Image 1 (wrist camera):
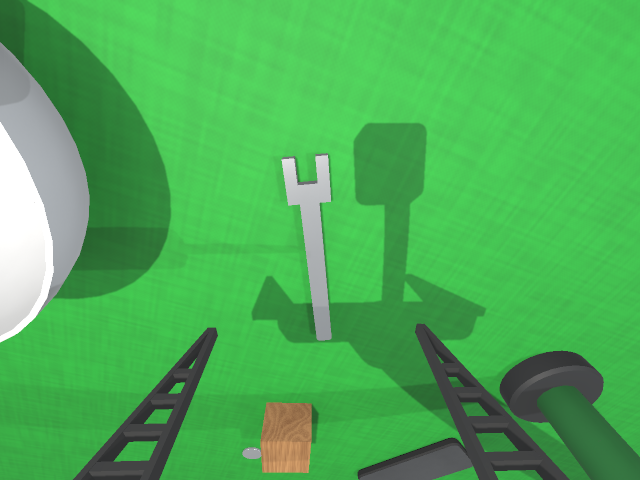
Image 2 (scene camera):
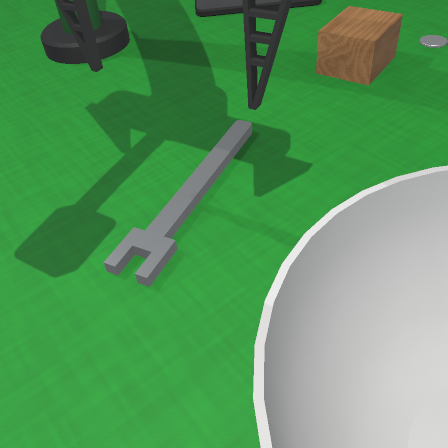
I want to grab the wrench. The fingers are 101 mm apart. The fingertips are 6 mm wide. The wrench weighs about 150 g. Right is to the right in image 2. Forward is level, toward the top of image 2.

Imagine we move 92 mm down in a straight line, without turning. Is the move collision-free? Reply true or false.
false
